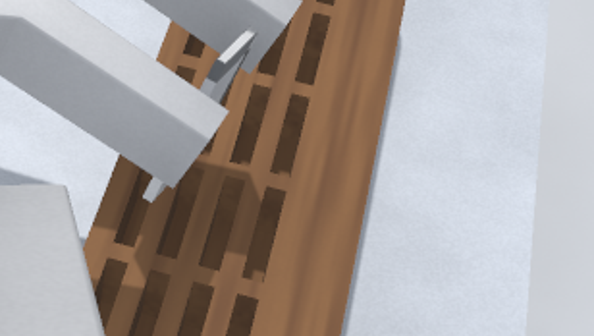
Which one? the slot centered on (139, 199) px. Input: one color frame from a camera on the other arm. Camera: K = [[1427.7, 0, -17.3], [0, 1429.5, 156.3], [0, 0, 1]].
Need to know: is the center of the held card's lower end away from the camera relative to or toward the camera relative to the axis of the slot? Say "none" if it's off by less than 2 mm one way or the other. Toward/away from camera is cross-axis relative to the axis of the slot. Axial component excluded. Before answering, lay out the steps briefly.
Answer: Lower end at (166, 178), slot at (139, 199)
Gap along the axis ≈ 4.2 mm
Pushed straight in, it lands at (163, 193)
Its miss has a component of 10.1 px away from the camera
Scale that way ≈ 3.54 px/mm
Offset = 10.1 / 3.54 = 2.9 mm
So: away
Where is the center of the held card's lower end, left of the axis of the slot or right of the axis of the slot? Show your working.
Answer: Lower end at (166, 178), slot at (139, 199)
Gap along the axis ≈ 4.2 mm
Pushed straight in, it lands at (163, 193)
Its miss has a component of 22.2 px right
Scale that way ≈ 5.08 px/mm
Offset = 22.2 / 5.08 = 4.4 mm
So: right
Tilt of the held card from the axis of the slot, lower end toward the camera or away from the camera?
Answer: toward
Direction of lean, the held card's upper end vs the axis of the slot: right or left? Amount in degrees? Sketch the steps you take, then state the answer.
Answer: Lower end at (166, 178)
30 mm back along its center line: (234, 52)
If it were straight, that would be at (189, 62)
The difference has a component of 43.6 px right
At about 5.48 px/mm, that's 43.6 / 5.48 = 8.0 mm
Its upper end leans asin(8.0 / 30) = 15° that way, so its lower end points left
So: right, 15°
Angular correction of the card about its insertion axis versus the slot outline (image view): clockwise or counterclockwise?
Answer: counterclockwise
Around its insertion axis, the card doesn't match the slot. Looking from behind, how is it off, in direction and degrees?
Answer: Clockwise by 11°
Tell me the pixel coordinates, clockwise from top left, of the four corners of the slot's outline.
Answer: (145, 154), (165, 159), (134, 247), (113, 242)
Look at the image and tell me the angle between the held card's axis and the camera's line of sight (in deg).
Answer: 63°
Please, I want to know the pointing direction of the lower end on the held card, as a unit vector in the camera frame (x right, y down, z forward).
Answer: [-0.36, 0.79, 0.49]
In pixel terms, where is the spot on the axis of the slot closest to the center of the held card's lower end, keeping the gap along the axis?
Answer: (142, 184)
